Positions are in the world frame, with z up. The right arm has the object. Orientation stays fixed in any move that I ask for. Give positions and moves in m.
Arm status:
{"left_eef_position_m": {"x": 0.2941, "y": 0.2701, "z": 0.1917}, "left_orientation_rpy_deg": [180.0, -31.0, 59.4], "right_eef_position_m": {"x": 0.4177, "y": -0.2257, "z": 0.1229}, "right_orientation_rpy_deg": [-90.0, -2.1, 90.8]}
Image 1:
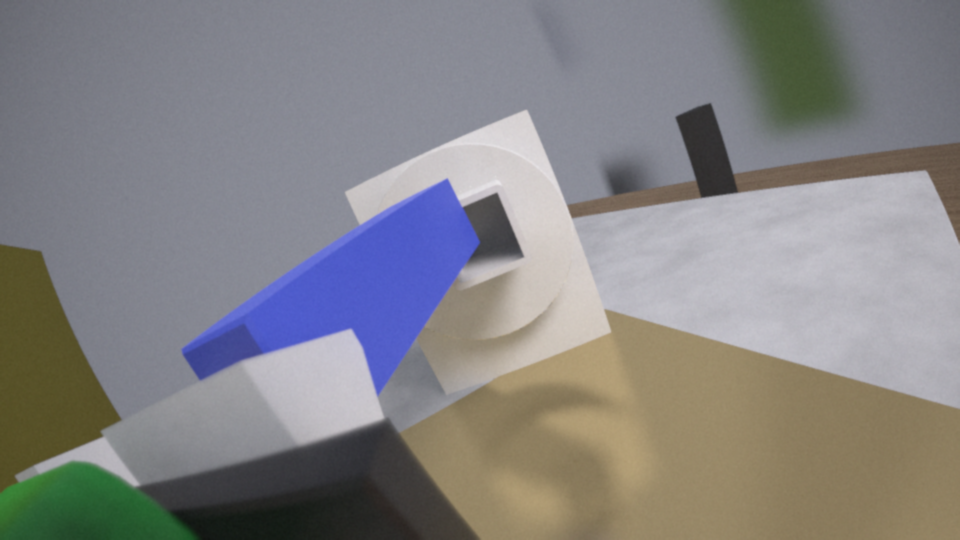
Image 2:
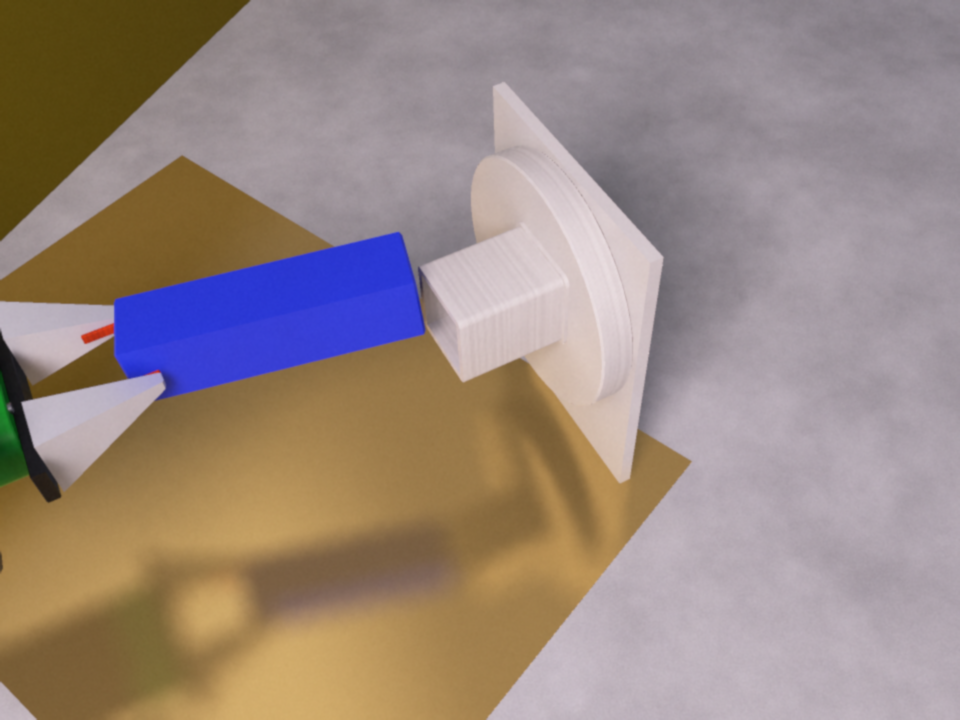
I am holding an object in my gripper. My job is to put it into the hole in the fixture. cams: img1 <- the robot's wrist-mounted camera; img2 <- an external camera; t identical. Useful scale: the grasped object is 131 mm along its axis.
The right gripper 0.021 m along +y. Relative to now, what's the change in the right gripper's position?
{"x": 0.0000, "y": 0.0210, "z": 0.0000}

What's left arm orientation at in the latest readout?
[180.0, -31.0, 59.4]
